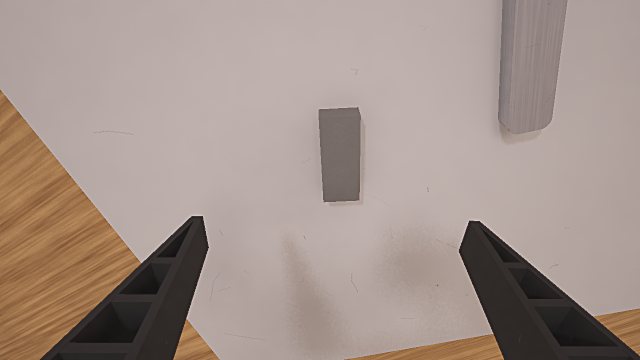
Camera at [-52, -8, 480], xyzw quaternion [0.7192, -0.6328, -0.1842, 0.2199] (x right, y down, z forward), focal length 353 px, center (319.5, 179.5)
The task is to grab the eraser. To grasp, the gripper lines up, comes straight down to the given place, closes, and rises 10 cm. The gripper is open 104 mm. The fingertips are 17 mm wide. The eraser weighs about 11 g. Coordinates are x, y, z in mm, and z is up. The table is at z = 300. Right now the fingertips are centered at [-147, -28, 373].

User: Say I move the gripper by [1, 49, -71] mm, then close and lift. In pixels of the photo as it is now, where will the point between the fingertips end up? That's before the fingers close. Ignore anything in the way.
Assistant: [242, 138]

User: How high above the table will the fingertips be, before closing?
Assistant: 1 mm

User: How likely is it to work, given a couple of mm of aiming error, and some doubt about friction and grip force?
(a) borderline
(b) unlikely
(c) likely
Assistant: b
